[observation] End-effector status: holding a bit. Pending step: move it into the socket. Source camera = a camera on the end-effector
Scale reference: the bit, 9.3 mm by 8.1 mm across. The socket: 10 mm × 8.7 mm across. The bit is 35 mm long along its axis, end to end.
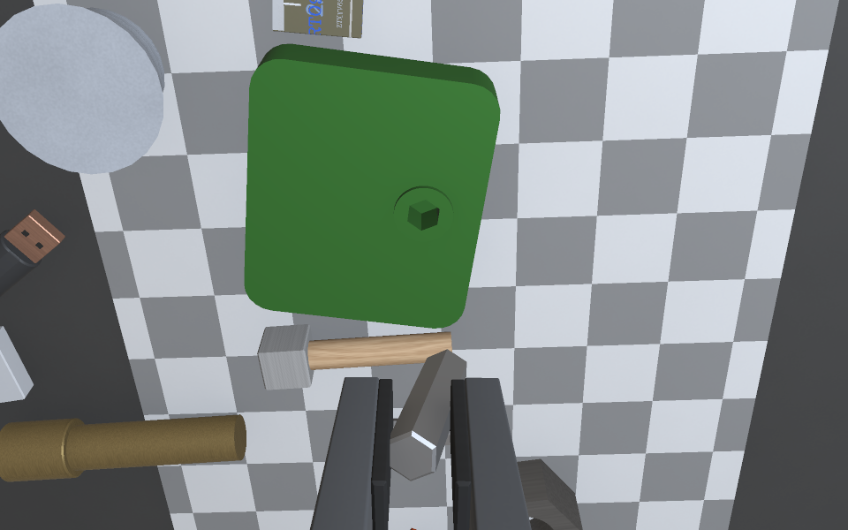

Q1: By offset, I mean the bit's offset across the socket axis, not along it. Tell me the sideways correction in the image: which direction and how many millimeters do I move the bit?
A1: Left, 5 mm

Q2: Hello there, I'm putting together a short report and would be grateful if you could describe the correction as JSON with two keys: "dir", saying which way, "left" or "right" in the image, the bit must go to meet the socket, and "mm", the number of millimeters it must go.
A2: {"dir": "left", "mm": 5}

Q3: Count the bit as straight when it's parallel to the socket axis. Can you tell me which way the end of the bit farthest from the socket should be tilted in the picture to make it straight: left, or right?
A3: Right

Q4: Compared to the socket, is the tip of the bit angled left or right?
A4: Right.

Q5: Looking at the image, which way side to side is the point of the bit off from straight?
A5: Right

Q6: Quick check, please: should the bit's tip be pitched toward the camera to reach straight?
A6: Yes

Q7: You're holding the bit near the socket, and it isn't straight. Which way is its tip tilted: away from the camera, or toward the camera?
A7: away

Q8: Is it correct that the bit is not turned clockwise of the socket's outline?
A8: Yes

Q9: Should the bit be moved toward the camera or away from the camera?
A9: away from the camera

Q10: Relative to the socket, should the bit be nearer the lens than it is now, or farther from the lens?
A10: Farther
